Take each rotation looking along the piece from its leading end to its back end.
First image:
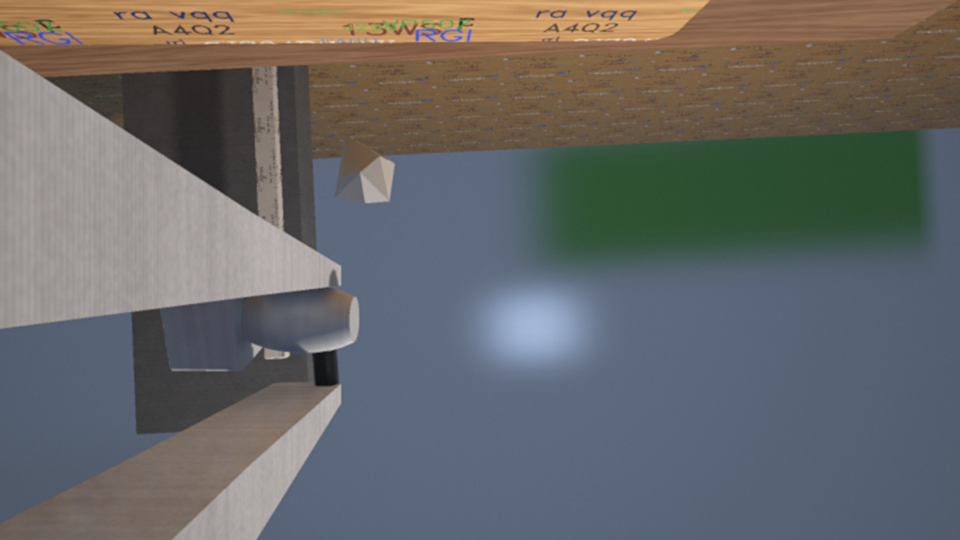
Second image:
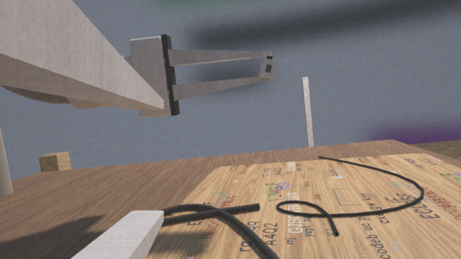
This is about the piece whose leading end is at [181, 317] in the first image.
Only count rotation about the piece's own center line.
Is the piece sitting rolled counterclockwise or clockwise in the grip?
Clockwise
